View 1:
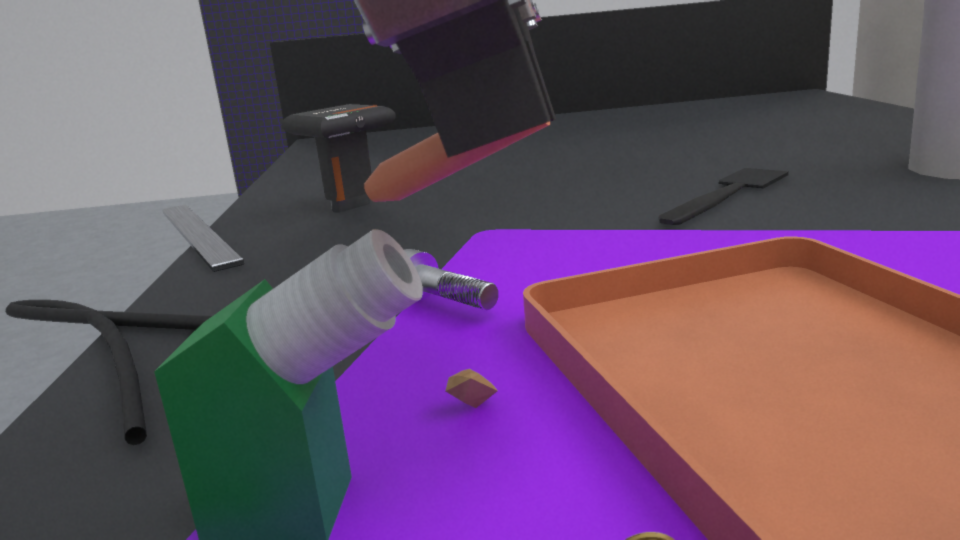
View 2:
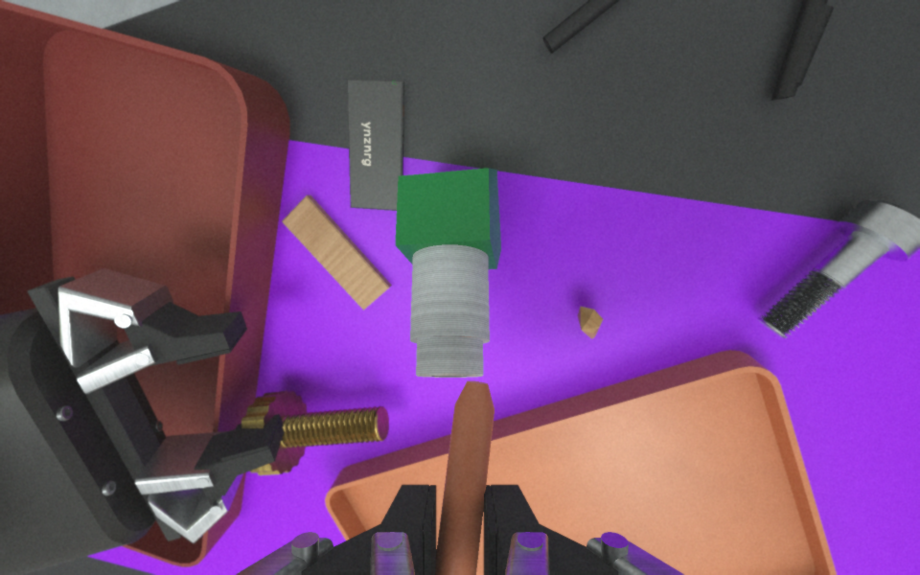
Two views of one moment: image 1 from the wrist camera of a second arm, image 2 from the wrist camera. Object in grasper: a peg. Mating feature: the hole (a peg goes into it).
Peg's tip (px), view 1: (371, 191)
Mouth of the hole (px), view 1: (398, 263)
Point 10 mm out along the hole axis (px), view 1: (431, 241)
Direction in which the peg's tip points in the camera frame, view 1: [-0.86, 0.38, 0.35]
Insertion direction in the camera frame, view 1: [-0.81, 0.53, 0.25]
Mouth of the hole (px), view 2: (449, 376)
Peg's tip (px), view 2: (477, 382)
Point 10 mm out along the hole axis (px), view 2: (449, 411)
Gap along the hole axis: 2 mm
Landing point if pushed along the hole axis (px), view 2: (477, 373)
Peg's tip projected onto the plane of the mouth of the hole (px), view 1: (363, 196)
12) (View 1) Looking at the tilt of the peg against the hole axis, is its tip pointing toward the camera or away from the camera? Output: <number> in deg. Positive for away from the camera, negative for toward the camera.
7
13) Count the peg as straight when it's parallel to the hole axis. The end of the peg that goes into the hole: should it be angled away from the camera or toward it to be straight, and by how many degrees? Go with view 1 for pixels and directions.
Toward the camera, 7°
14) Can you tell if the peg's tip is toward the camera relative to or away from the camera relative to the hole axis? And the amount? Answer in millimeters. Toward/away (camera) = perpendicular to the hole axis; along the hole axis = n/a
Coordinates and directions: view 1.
Away, 8 mm
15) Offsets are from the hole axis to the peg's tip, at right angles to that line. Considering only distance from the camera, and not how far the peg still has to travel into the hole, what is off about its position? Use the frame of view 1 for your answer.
It is too far from the camera
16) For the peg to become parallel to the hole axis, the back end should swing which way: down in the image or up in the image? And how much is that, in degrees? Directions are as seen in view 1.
Up, 8°
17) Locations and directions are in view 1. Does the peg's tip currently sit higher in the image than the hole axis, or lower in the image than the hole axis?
Higher
